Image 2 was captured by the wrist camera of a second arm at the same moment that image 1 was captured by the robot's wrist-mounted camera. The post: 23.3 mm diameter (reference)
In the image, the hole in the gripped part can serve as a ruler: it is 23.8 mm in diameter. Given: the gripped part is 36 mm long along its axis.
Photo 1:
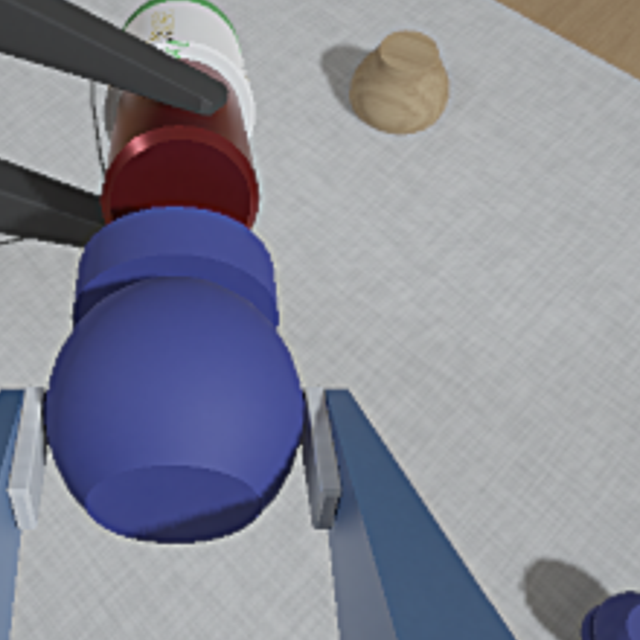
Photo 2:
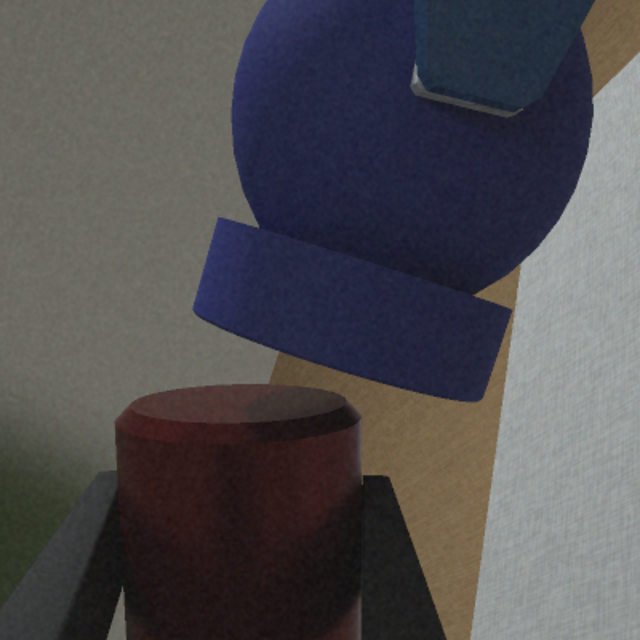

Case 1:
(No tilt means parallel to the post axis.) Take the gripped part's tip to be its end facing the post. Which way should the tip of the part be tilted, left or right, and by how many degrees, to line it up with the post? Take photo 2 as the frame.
Right, 17 degrees
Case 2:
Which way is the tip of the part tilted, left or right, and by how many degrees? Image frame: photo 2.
Left, 17 degrees
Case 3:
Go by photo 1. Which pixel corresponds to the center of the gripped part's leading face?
(176, 276)
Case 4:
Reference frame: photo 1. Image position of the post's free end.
(180, 205)
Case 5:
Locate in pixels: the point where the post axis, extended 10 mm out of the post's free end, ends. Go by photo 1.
(180, 238)
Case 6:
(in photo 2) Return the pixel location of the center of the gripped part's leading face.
(338, 354)
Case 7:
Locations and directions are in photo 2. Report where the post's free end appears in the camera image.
(239, 401)
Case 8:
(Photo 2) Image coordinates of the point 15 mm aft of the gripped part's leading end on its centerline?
(385, 200)
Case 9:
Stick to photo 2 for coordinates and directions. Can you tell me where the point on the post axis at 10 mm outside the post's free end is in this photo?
(237, 295)
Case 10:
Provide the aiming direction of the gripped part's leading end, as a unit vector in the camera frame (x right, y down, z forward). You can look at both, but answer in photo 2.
[-0.30, 0.94, 0.15]
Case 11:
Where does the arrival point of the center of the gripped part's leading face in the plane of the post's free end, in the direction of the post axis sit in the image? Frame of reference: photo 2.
(338, 399)
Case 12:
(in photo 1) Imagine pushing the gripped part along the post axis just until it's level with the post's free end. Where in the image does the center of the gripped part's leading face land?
(175, 262)
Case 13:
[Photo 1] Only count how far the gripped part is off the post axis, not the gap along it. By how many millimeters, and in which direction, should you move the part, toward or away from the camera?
9 mm toward the camera
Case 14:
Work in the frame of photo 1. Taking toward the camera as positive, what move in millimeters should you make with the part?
9 mm
